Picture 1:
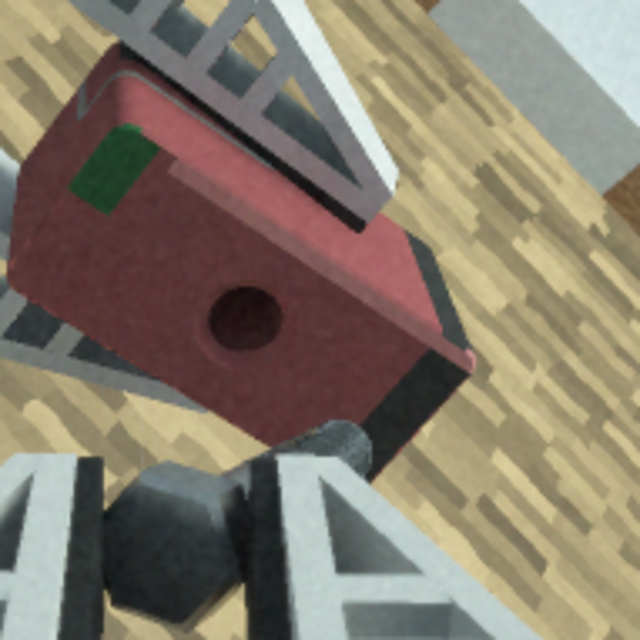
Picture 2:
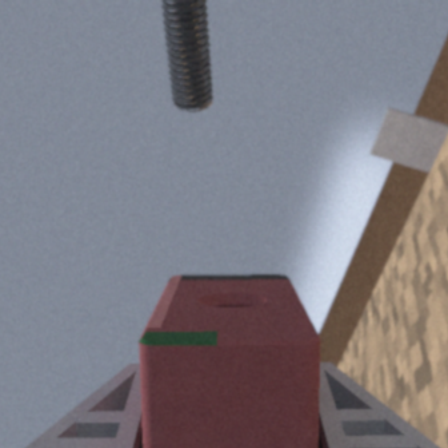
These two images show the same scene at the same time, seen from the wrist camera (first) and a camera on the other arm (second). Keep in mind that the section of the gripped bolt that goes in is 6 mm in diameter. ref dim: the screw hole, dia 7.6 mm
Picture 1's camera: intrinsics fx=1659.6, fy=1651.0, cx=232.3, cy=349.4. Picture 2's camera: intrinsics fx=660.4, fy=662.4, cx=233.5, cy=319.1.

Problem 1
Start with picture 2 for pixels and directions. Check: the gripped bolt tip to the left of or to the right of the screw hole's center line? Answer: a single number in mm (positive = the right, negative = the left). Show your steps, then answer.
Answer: Tip at (193, 102), screw hole at (232, 300)
Gap along the axis ≈ 28.1 mm
Pushed straight in, it lands at (196, 295)
Its miss has a component of 35.4 px to the left
Scale that way ≈ 6.65 px/mm
Offset = 35.4 / 6.65 = 5.3 mm
Answer: -5.3
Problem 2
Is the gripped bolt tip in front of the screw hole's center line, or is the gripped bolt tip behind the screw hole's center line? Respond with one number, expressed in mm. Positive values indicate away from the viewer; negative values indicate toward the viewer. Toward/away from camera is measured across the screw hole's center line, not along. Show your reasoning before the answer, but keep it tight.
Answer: Picture 2: tip at (193, 102), screw hole at (232, 300)
Picture 1: tip at (340, 452), screw hole at (246, 326)
Let g be the gap along the axis, d the offset away from picture 2's camera, and s the offset to the right in picture 2
s ≈ -5.3 mm
In picture 2 it looks 28.2 mm out along the axis: 0.98 g + 0.2 d + 0.01 s = 28.2
In picture 1 it looks 6.2 mm across the axis (right is positive): 0.72 d - 0.7 s = 6.2
Solving: g = 28.1 mm, d = 3.5 mm
Answer: 3.5
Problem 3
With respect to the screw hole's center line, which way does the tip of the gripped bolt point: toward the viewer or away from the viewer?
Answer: Away
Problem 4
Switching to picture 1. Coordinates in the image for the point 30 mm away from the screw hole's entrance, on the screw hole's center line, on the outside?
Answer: (272, 489)
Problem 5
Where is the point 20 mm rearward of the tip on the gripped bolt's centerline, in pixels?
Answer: (263, 496)
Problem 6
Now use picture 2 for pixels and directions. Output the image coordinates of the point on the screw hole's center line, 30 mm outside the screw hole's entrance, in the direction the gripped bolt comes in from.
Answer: (230, 85)
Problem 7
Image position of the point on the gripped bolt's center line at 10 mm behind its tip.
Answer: (186, 32)
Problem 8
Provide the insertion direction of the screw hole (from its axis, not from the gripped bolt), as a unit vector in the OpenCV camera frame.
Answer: [0.01, 0.97, 0.23]
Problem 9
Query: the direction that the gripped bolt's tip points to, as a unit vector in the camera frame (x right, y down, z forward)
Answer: [0.04, 0.69, 0.72]
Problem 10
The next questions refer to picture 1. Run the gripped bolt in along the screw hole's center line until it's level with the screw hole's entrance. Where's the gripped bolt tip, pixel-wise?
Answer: (305, 304)
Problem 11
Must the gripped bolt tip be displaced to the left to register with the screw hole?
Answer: Yes
